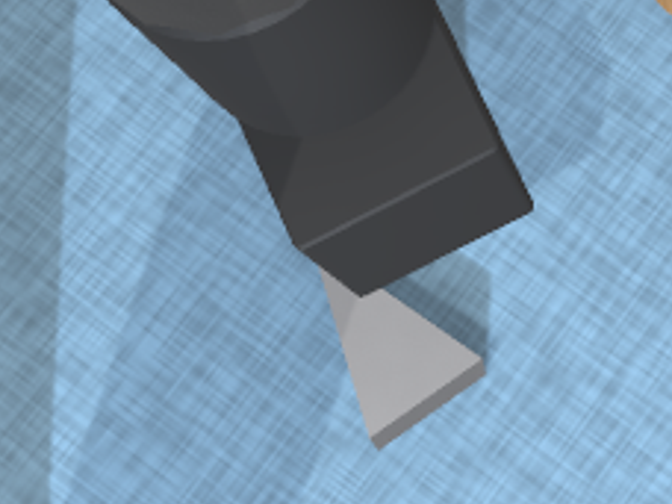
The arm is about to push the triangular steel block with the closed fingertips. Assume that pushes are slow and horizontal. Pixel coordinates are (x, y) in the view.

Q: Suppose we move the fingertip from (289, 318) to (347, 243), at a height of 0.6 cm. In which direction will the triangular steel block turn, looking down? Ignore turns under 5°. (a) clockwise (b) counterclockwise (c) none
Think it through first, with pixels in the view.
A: In the view, it goes mostly up.
The center of mass is at (391, 352). Projected to the push's height, it's at (393, 357).
The push's line passes left of the center of mass.
Pushing up, left of the center of mass, turns it clockwise.
Answer: a
